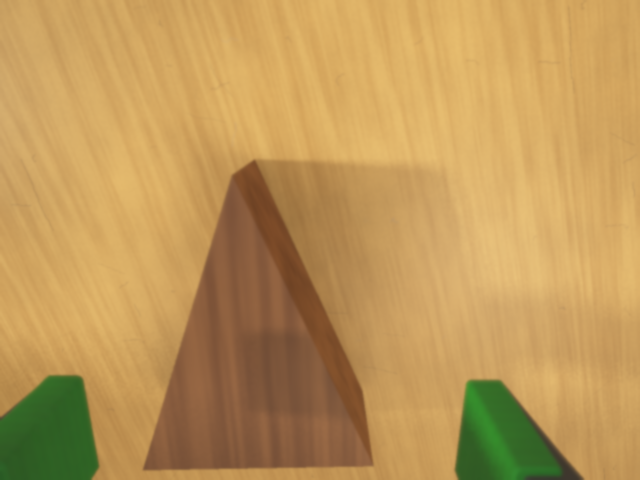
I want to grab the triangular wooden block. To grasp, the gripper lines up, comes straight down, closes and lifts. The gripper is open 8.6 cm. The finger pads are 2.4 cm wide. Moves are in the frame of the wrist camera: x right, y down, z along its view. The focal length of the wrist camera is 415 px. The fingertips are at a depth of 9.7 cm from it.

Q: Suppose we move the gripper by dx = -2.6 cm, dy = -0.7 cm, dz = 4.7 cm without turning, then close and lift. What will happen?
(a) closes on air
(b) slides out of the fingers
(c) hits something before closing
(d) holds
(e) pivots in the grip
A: c
